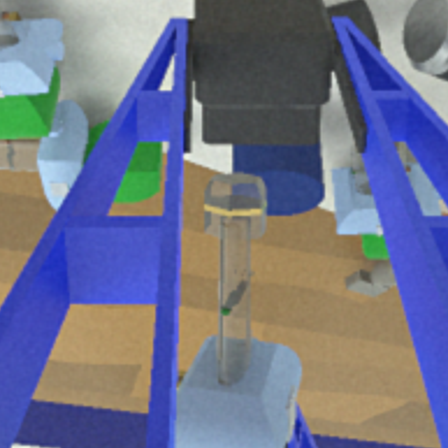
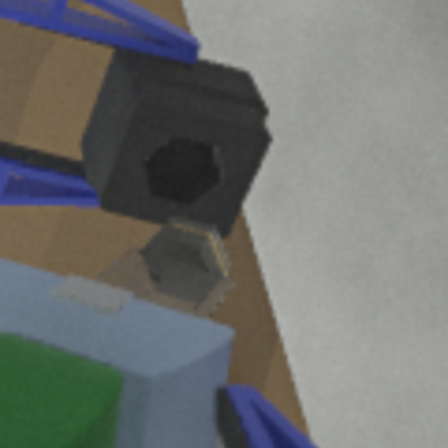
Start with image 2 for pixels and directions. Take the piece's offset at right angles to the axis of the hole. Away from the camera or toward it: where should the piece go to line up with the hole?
Toward it
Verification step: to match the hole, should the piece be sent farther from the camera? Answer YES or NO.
NO
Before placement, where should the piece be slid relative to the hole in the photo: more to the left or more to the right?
It should be slid more to the right.
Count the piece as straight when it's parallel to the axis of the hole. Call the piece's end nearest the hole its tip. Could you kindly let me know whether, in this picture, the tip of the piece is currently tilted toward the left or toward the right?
The tip is tilted toward the right.
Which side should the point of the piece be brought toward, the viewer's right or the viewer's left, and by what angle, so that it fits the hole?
The viewer's left, 25°
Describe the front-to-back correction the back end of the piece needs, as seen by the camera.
Leaning away from the camera
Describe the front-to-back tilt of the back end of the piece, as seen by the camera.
Leaning toward the camera
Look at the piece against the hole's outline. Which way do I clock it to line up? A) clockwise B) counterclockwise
A
